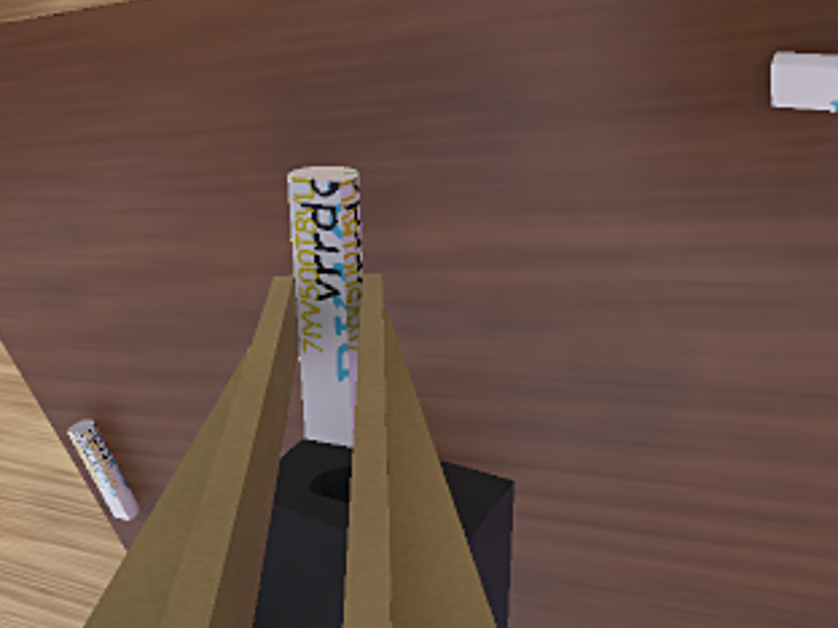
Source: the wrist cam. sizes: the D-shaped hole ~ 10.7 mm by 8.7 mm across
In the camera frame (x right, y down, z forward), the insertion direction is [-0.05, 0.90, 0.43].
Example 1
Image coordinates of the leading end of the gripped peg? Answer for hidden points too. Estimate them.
(337, 434)
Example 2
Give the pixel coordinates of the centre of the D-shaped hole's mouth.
(344, 487)
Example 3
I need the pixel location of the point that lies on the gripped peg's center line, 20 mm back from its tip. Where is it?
(330, 308)
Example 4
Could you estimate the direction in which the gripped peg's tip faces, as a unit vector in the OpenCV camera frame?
[-0.01, 0.93, 0.36]
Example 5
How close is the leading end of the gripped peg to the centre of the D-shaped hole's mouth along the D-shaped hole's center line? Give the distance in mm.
8.1 mm
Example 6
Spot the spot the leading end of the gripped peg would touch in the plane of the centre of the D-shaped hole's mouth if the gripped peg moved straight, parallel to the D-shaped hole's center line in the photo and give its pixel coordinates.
(339, 480)
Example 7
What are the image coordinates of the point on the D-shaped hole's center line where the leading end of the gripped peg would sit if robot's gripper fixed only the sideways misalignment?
(343, 441)
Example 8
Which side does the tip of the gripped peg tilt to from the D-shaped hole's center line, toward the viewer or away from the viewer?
toward
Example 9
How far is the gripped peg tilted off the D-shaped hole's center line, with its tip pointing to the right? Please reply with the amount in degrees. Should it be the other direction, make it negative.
+1
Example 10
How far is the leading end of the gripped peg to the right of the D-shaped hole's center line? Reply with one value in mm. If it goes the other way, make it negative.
-0.8
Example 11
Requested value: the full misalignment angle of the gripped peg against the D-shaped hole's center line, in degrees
5°
